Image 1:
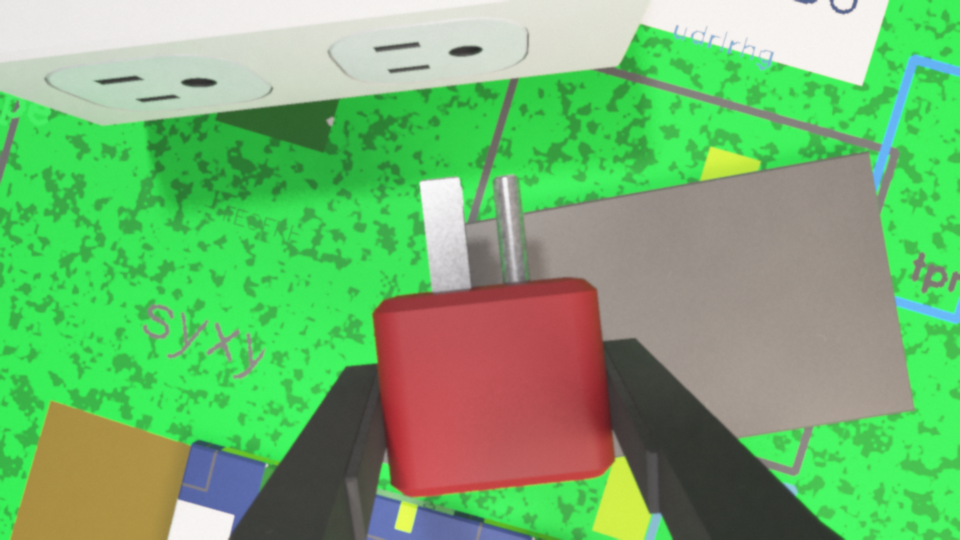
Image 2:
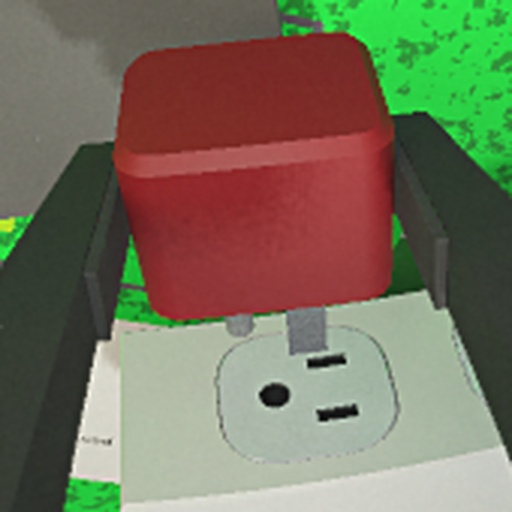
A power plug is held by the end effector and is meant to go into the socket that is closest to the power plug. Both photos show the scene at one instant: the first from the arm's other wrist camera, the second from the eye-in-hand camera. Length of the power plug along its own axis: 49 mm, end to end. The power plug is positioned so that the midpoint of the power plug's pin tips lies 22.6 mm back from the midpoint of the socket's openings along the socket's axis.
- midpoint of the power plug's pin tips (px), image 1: x=471, y=180
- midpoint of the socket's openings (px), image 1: x=432, y=55
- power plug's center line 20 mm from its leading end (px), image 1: x=483, y=295
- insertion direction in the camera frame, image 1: [-0.10, -1.00, 0.00]
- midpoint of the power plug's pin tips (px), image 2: x=274, y=325
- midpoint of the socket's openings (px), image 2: x=305, y=390
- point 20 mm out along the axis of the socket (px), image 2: x=301, y=326
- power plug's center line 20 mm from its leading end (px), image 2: x=265, y=244
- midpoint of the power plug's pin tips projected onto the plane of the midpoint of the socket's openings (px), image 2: x=281, y=398
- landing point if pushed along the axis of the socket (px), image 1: x=458, y=50
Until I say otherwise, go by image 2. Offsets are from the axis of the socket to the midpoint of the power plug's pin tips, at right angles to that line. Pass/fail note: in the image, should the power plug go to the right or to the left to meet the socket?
To the right
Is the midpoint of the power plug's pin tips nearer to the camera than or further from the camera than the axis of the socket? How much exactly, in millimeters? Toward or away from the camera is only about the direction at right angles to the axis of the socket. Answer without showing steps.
nearer, 1.5 mm
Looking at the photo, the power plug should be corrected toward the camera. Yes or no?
No
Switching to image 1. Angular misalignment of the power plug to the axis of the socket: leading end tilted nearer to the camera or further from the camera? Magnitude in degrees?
0°
